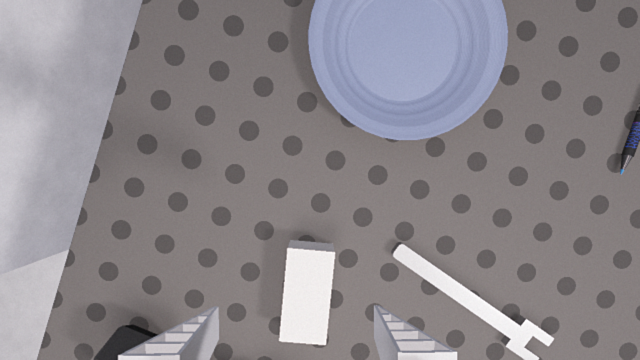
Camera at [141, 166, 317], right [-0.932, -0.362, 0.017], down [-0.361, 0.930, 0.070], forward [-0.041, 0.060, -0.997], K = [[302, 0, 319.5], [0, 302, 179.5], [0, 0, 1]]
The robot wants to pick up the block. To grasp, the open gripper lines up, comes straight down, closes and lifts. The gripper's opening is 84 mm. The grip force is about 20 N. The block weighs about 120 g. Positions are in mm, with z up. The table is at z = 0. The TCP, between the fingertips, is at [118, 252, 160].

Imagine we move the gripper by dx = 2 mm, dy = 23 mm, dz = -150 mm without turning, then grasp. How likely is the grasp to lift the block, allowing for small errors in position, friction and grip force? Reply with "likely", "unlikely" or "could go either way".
likely

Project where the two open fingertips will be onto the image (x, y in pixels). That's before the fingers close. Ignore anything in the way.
[254, 263] and [335, 263]
